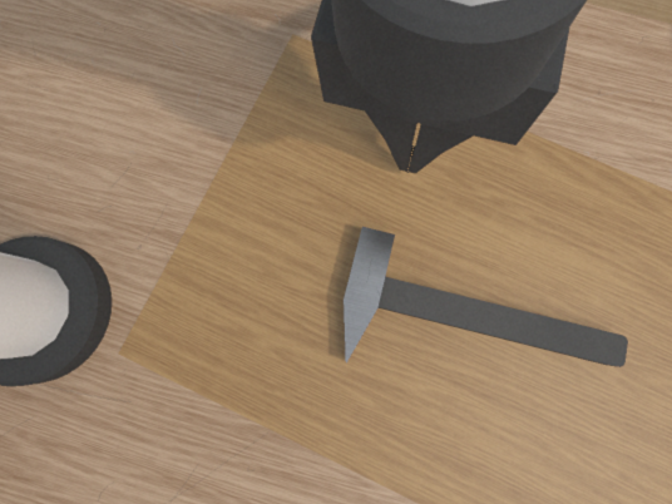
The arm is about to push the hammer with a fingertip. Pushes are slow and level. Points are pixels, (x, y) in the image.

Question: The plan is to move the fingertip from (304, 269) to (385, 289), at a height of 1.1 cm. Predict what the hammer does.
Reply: It slides along with almost no turn.
